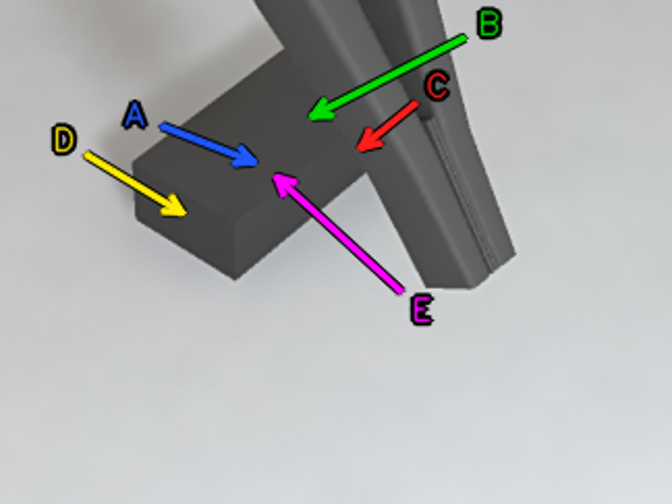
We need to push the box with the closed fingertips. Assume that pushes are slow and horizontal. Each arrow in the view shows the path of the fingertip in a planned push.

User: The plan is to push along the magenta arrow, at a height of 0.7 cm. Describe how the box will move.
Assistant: It slides along with almost no turn.
